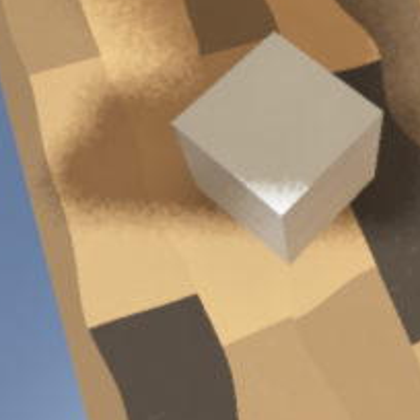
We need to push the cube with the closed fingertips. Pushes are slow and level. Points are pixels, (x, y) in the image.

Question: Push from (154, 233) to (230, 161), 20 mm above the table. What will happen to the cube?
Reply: It slides, and turns clockwise by about 25° (seen from above).
